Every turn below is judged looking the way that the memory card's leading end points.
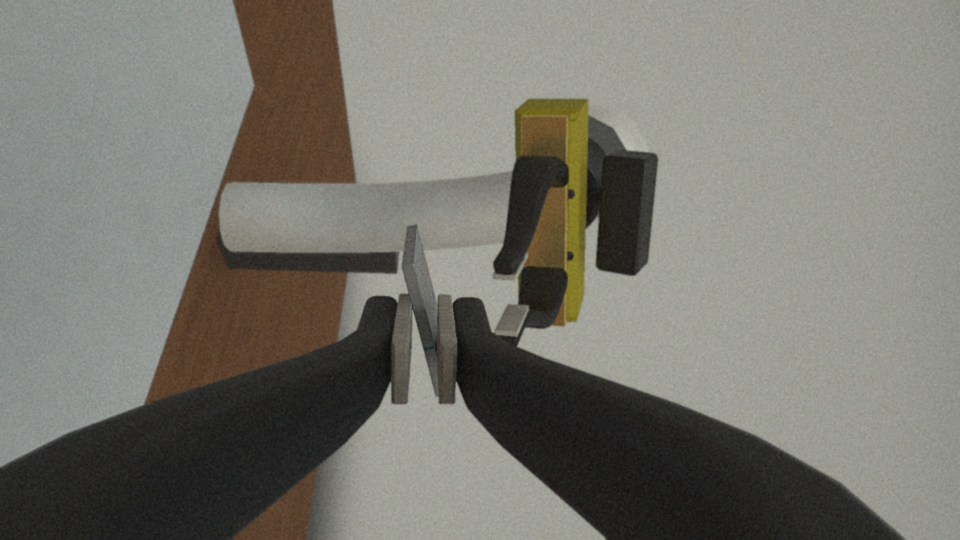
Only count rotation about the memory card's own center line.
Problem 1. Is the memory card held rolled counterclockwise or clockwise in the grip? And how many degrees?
counterclockwise, 15°
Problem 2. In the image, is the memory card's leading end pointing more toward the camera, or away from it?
away
